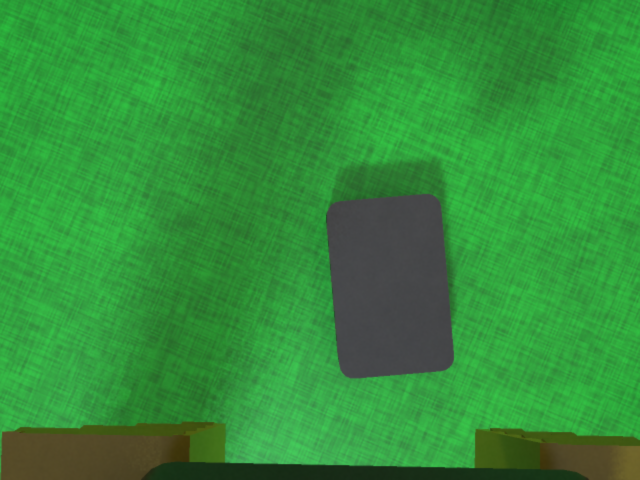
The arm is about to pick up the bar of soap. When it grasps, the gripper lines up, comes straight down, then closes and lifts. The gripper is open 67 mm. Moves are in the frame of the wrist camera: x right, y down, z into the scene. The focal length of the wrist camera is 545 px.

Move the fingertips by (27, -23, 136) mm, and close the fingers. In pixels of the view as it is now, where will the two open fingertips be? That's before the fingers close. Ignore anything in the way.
(323, 303) and (452, 306)

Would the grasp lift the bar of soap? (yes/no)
yes
